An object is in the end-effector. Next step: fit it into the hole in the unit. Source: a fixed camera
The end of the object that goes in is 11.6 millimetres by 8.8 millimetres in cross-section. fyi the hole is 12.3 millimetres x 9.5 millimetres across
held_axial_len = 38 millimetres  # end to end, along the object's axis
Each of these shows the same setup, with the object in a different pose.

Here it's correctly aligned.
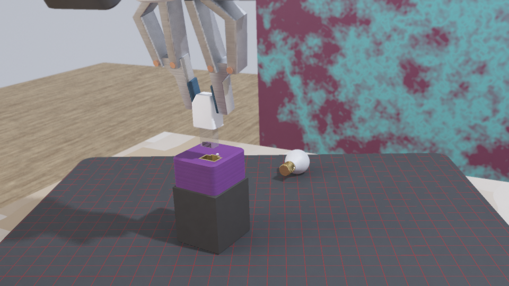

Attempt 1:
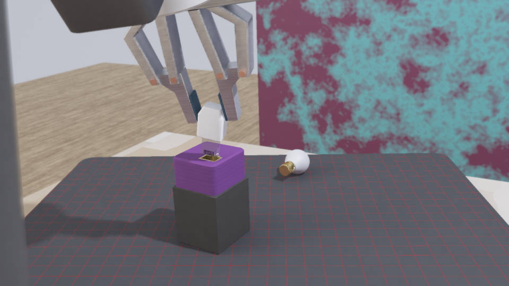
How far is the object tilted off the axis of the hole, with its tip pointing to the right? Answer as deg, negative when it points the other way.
-7
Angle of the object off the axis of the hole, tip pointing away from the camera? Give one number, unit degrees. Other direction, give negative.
12
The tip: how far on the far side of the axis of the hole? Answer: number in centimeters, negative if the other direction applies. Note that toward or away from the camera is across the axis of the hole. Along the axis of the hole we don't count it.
0.00
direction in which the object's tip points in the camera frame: [-0.11, 0.85, 0.51]

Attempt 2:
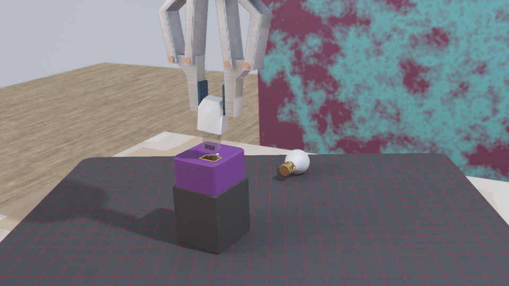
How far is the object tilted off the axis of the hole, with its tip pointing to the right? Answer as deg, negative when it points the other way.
-6
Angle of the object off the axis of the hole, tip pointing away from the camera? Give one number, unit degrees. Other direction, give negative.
7
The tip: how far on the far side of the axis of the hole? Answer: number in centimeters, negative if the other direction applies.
0.11
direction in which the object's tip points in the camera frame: [-0.08, 0.90, 0.43]

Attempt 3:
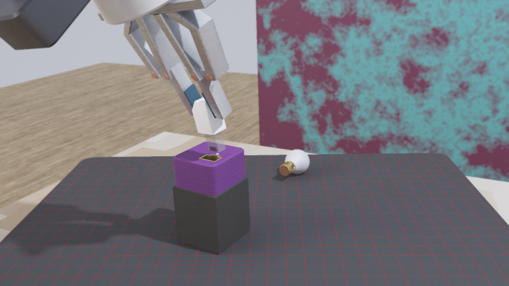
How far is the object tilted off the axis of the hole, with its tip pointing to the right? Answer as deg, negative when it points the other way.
11
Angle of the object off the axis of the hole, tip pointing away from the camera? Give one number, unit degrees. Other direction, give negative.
1
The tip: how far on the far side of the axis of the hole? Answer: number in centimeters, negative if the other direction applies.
-0.14
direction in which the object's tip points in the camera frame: [0.22, 0.91, 0.35]

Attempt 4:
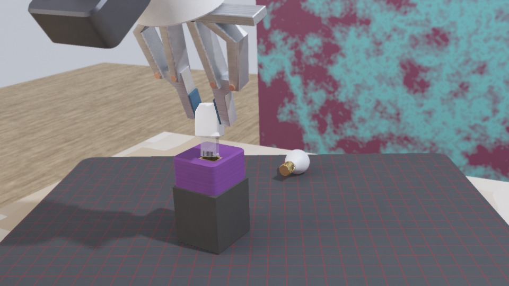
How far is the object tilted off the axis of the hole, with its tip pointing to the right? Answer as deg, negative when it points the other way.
-3
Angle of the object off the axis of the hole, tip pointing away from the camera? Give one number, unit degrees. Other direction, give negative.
-12
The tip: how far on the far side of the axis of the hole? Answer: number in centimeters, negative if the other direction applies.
0.00
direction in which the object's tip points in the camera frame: [0.00, 0.99, 0.12]

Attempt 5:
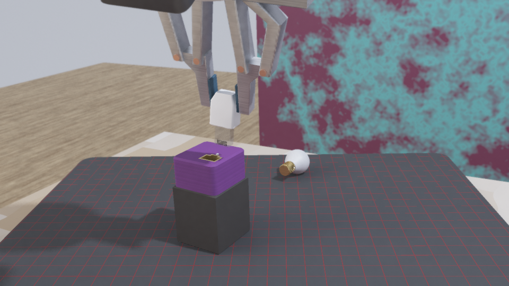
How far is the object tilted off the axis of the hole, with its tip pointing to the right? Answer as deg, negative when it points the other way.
-5
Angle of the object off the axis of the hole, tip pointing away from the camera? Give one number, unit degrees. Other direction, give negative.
4
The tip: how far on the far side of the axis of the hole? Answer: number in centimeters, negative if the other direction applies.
-0.53
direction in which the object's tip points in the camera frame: [-0.07, 0.92, 0.39]

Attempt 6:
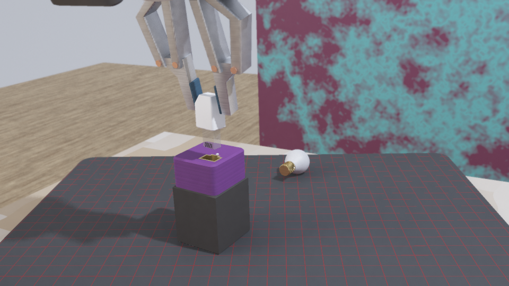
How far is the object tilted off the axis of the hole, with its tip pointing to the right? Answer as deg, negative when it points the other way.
0
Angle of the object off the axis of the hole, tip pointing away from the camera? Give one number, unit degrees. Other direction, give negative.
-1
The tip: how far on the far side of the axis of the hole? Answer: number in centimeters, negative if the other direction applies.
-0.13
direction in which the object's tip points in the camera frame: [0.03, 0.95, 0.32]
